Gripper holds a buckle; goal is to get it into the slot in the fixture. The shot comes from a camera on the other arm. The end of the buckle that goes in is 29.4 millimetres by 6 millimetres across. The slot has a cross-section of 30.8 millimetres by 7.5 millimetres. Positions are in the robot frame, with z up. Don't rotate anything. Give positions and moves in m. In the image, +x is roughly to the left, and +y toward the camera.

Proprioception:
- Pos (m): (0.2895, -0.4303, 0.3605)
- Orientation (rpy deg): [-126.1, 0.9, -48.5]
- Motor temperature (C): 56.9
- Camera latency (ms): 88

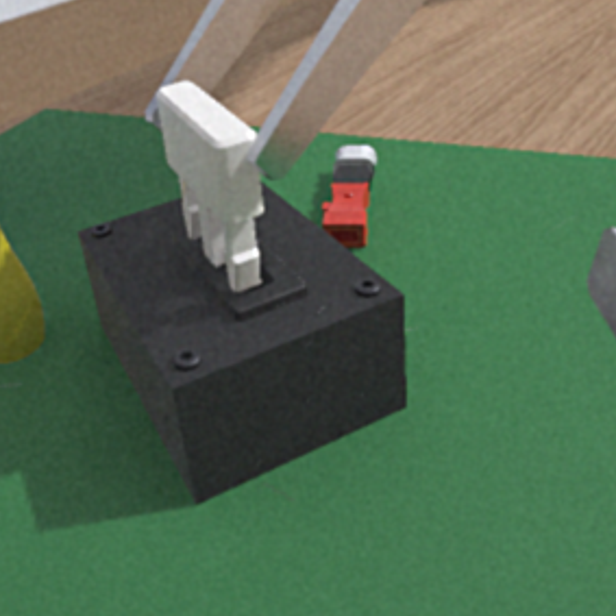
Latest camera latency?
88 ms

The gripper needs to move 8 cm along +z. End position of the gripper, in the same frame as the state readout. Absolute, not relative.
(0.2895, -0.4303, 0.4405)

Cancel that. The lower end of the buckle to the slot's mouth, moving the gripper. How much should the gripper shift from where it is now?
(-0.0017, -0.0054, -0.0032)
